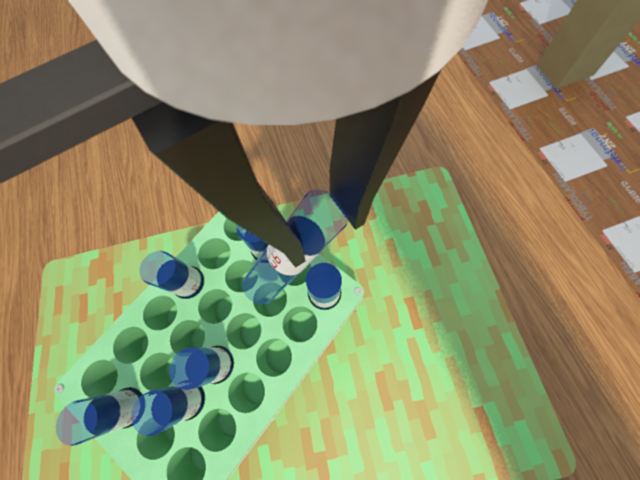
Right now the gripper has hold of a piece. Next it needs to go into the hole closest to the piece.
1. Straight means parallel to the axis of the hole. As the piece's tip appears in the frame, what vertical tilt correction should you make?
Tip tilted up
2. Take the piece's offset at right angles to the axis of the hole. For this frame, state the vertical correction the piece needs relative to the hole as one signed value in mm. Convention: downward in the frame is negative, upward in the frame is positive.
-1.5 mm
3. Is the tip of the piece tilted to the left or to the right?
The tip is tilted to the left.
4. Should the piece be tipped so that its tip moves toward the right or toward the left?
Its tip should move toward the right.
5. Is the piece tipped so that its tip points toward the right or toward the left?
Its tip points toward the left.
